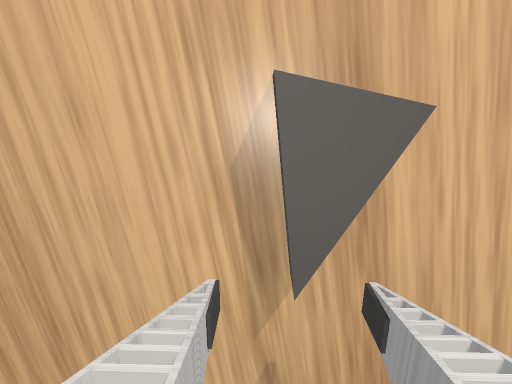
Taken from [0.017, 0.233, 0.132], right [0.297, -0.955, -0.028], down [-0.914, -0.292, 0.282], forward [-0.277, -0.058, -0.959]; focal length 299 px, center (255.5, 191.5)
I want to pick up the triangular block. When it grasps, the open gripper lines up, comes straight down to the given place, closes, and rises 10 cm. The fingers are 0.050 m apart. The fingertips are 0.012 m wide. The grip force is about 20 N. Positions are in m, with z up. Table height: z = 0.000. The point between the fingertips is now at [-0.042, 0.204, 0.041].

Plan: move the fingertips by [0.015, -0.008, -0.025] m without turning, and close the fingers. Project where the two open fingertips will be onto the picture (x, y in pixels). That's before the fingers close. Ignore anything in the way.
[256, 234] and [375, 236]

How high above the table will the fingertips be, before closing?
0.016 m

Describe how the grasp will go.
It's held firmly, and lifts cleanly.

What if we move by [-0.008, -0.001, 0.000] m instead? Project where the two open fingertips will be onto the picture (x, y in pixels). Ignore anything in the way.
[215, 313] and [355, 316]

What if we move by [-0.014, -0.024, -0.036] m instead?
[269, 286] and [373, 288]

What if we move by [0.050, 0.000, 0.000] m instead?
[263, 160] and [428, 162]

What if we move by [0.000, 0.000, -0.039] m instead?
[231, 244] and [337, 246]
